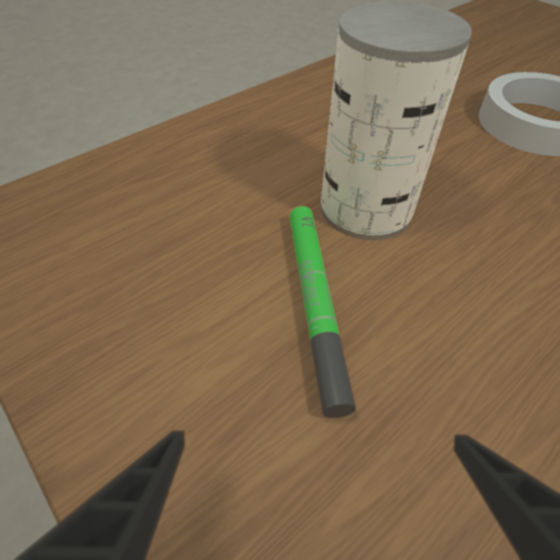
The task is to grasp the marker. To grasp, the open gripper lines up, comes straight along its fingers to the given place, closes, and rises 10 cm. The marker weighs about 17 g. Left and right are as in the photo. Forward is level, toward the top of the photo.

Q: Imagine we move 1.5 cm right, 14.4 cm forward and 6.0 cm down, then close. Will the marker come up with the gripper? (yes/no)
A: no
